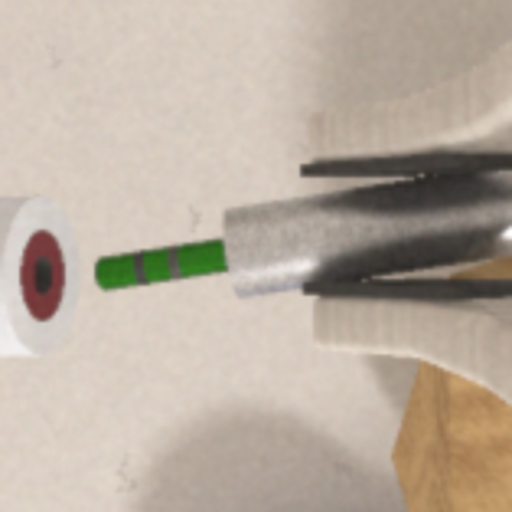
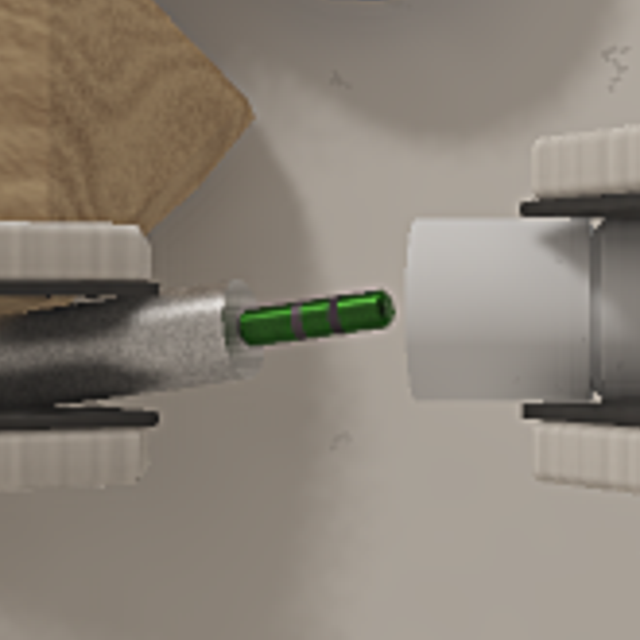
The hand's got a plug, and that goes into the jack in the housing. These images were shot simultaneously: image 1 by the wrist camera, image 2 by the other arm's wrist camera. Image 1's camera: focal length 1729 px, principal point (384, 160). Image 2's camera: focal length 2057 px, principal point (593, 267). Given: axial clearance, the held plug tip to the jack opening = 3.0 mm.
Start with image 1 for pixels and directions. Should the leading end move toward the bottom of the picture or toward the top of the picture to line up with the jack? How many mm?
0 mm
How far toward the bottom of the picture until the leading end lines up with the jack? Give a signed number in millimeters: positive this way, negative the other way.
0
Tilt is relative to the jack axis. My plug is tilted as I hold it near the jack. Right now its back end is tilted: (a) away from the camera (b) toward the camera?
a
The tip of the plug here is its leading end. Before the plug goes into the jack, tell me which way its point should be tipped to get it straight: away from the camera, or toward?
Away
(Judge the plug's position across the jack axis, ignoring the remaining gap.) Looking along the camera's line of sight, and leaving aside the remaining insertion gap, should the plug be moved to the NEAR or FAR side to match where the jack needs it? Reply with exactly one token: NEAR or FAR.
NEAR
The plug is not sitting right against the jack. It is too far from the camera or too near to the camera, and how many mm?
Too far from the camera, by 6 mm.
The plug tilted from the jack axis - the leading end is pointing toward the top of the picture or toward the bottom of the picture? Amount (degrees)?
Down, 8 degrees
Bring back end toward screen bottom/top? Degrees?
Toward screen bottom, 8°
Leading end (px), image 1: (97, 275)
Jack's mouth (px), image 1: (42, 275)
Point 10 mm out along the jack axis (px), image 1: (136, 274)
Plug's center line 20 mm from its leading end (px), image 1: (292, 244)
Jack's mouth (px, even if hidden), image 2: (416, 310)
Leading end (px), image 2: (389, 308)
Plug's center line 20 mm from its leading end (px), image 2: (182, 338)
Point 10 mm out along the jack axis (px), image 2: (299, 310)
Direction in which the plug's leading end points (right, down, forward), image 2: [0.96, -0.14, -0.24]
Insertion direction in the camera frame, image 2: [1.00, 0.00, -0.03]
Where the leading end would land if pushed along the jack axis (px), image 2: (423, 307)
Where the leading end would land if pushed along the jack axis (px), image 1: (70, 275)
